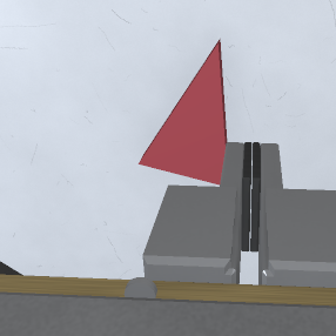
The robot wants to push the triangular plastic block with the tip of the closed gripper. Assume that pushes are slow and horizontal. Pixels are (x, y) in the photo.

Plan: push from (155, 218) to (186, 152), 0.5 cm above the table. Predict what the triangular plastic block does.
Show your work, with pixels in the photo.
In the photo, it goes mostly up.
The center of mass is at (195, 130).
The push's line passes through the center of mass.
Pushing up, through the center of mass, slides it with almost no turn.
Answer: It slides along with almost no turn.
